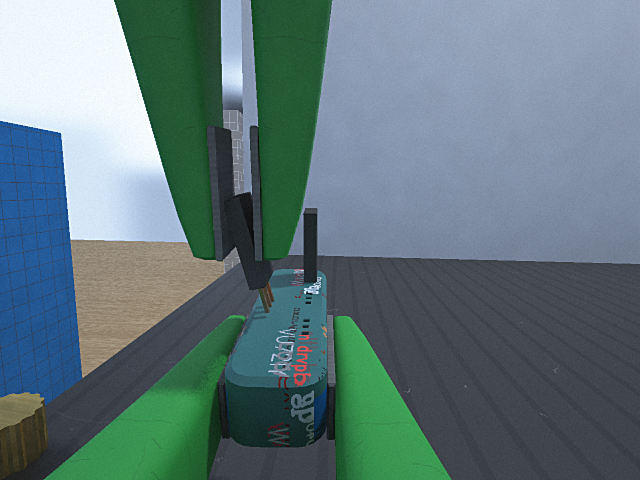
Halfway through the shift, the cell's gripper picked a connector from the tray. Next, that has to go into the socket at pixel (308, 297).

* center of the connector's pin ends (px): (270, 306)
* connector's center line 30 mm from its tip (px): (239, 205)
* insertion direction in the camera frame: [0.00, 0.97, 0.24]
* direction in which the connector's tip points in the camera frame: [0.24, 0.94, 0.25]
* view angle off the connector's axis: 68 degrees
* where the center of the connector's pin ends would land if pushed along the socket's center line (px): (270, 311)

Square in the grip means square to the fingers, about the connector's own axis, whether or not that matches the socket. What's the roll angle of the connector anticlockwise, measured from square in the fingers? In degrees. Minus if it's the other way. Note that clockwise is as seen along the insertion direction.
-3

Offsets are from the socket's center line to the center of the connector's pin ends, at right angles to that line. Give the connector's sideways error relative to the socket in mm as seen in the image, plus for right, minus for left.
-11.5 mm

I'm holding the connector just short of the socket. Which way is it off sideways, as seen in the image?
Left.

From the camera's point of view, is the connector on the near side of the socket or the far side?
The near side.

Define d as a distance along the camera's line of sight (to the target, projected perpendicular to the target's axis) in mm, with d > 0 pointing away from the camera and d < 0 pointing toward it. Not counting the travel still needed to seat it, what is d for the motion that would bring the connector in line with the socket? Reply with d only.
8.7

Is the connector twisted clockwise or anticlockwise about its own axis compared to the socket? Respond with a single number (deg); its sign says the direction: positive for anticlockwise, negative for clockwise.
-3

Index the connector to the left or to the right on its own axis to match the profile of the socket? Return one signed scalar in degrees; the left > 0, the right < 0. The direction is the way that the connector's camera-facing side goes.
-3

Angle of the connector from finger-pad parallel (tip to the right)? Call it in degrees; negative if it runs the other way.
14

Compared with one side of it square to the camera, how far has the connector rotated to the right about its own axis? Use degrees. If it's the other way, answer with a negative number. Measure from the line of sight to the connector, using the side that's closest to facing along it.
-18

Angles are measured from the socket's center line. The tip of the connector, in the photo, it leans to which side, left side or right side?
right

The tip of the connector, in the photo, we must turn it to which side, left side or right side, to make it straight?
left
